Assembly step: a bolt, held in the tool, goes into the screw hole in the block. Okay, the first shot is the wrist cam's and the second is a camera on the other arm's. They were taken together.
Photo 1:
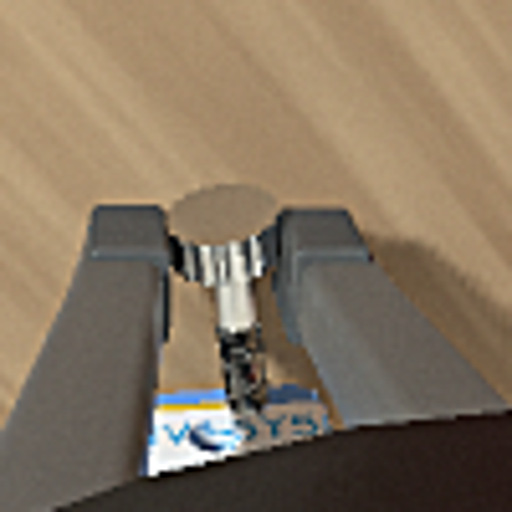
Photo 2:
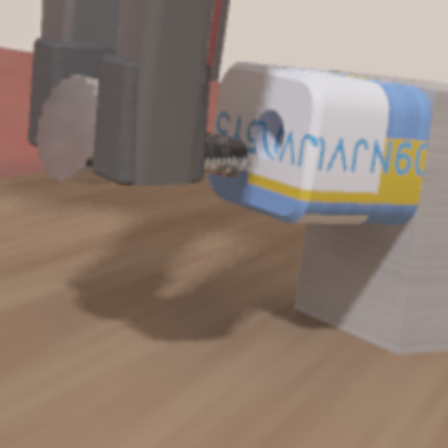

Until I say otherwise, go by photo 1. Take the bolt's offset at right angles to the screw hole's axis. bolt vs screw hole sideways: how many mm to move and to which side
4.6 mm, left

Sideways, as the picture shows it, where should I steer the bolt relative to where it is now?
Further left

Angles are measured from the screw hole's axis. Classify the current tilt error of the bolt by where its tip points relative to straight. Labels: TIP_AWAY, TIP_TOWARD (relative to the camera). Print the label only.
TIP_AWAY

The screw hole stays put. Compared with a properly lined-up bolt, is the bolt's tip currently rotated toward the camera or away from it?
The tip is rotated 7° away from the camera.

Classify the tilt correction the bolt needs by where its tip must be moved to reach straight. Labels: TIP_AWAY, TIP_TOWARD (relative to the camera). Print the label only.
TIP_TOWARD

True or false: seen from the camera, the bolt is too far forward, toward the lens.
False

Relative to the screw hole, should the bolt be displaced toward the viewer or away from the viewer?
Toward the viewer

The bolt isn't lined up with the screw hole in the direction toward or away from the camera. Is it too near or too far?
Too far

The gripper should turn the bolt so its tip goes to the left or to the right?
So the tip goes to the left.

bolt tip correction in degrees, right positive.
-6
